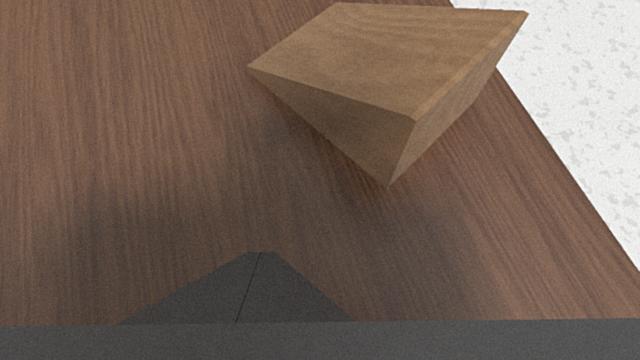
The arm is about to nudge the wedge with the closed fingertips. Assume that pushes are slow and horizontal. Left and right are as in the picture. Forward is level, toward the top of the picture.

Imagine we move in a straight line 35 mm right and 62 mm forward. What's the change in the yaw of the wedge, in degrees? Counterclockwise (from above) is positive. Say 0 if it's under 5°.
0

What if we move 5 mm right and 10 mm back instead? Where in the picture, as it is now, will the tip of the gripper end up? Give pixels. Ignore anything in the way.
[280, 302]
